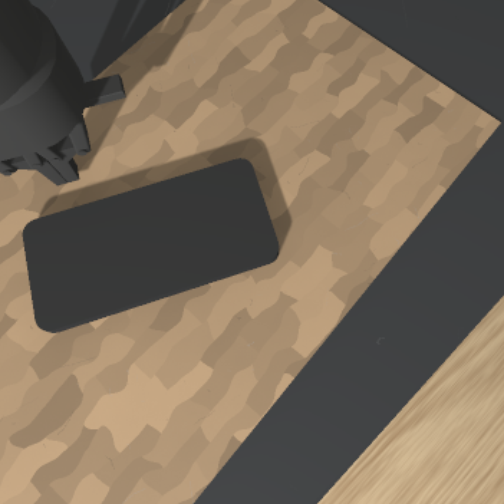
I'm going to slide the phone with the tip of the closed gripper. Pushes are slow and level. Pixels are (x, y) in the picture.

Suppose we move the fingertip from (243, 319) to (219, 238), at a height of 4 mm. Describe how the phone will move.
It slides, and turns counterclockwise by about 15° (seen from above).

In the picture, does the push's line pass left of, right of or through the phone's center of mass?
Right of it

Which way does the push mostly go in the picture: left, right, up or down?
up
